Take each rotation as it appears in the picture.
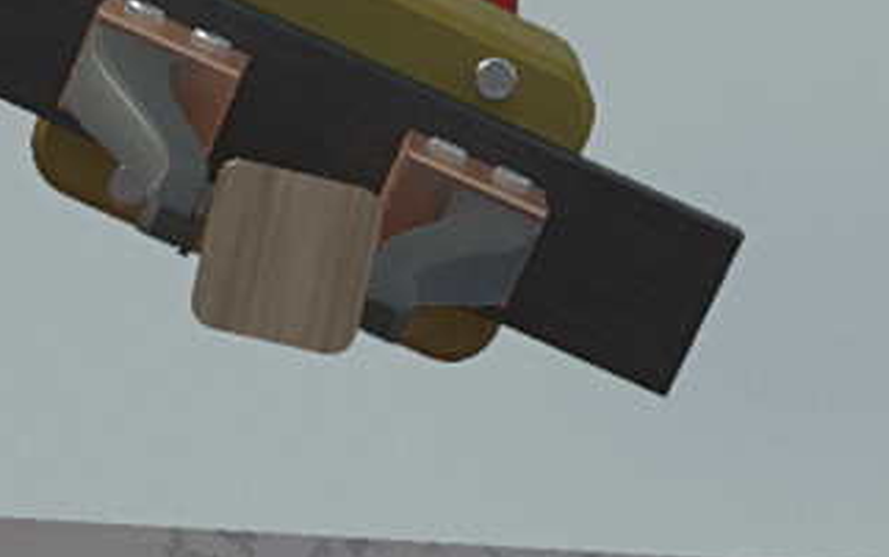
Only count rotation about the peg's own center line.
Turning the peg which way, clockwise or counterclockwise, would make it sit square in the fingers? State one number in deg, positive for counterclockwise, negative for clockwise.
-11
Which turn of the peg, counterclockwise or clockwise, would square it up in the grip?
Clockwise
